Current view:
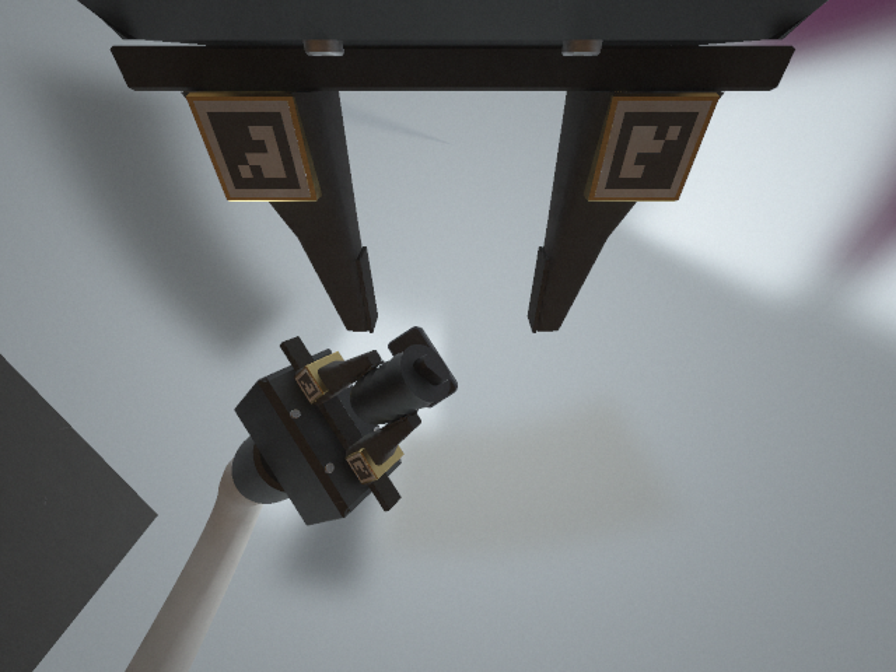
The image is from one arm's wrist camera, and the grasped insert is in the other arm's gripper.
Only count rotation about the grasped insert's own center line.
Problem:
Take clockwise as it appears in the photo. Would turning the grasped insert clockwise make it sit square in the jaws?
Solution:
Yes
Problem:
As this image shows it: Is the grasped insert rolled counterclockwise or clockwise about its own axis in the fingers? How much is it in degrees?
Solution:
Counterclockwise, 25.7°
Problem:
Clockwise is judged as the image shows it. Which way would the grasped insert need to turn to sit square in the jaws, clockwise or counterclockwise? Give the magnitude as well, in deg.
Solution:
Clockwise, 25.7°
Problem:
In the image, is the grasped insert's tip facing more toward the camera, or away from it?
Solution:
Toward
